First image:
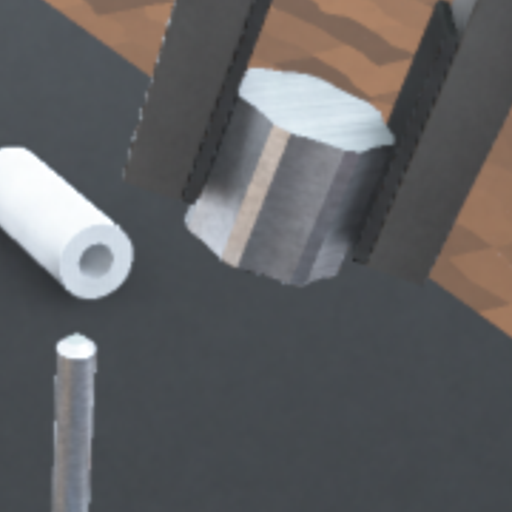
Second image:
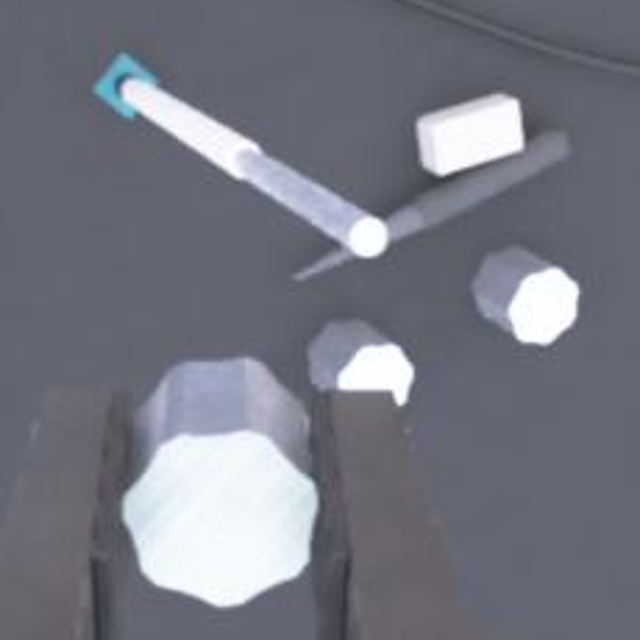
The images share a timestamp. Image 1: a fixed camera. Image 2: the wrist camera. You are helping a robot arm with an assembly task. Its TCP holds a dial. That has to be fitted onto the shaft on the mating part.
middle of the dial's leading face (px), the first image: [261, 242]
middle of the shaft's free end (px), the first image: [76, 340]
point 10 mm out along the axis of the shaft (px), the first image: [79, 275]
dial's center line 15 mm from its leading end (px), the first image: [299, 147]
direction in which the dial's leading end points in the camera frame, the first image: [-0.29, 0.78, 0.55]
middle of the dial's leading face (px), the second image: [221, 434]
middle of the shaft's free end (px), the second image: [372, 239]
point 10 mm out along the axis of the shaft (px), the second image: [401, 257]
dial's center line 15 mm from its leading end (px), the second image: [221, 492]
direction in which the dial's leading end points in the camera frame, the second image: [0.00, -0.27, 0.96]
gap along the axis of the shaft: 4.3 mm
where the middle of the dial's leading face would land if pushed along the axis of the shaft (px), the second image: [212, 422]
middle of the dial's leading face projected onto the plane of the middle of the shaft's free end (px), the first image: [258, 268]

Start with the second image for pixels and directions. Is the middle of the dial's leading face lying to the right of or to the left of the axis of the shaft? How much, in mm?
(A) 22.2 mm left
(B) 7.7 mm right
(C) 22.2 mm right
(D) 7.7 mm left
A

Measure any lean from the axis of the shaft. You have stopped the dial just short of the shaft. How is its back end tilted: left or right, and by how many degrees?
Left, 15°

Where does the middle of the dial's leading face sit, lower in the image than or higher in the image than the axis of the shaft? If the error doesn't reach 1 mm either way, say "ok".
lower

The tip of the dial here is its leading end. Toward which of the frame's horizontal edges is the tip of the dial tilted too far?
Toward the top edge

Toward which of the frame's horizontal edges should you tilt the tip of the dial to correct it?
Toward the bottom edge

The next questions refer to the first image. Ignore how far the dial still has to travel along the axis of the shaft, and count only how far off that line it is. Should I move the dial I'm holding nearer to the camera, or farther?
I should move it nearer.

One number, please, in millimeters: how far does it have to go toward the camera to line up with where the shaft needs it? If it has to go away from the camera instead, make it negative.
+21.6 mm
